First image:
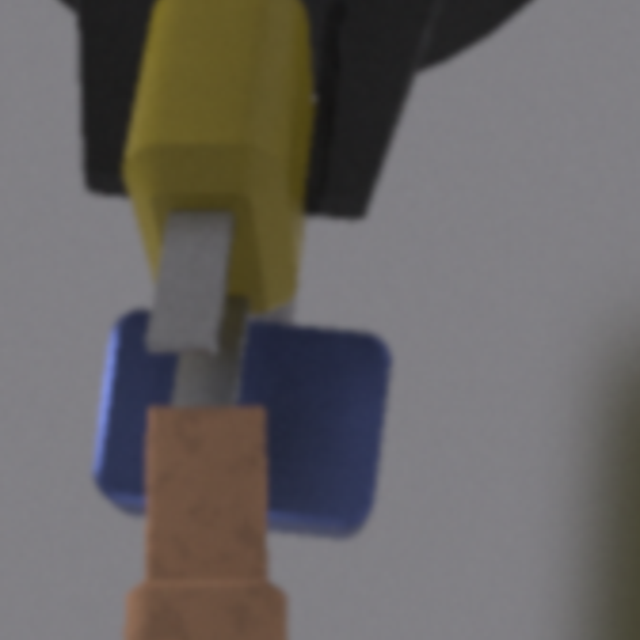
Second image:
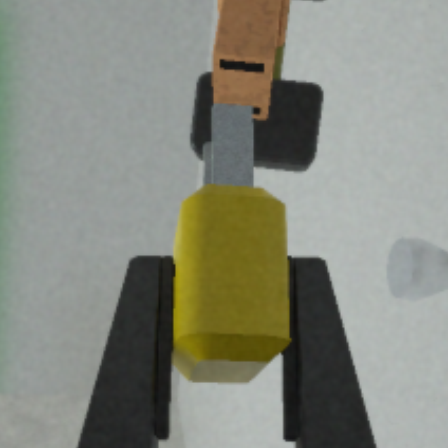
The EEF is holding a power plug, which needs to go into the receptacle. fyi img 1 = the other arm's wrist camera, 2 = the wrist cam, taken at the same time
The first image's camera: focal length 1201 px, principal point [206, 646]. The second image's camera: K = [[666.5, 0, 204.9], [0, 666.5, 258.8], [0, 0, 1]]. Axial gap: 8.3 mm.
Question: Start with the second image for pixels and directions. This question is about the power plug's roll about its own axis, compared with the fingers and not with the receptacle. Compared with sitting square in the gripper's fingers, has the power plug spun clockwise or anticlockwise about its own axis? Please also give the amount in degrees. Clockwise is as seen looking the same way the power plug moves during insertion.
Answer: clockwise, 8.0 degrees
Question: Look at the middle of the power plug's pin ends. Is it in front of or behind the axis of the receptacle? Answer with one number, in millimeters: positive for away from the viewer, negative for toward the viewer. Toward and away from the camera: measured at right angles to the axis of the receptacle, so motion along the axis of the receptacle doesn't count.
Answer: -1
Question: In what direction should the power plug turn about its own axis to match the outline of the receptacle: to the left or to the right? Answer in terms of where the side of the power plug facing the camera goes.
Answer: left
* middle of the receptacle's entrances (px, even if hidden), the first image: [206, 459]
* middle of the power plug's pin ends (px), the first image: [191, 390]
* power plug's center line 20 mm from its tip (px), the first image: [217, 223]
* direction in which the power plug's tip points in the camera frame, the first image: [-0.13, 0.93, -0.35]
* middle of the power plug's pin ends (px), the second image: [227, 125]
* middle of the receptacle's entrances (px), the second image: [241, 88]
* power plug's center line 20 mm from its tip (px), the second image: [226, 235]
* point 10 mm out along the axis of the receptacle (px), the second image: [234, 138]
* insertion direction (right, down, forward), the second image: [0.14, -0.93, 0.34]
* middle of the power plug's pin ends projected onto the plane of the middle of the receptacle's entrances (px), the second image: [233, 84]
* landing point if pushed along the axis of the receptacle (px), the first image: [191, 465]
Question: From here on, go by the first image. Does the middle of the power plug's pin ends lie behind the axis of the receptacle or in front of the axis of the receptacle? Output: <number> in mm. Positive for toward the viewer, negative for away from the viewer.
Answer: -1
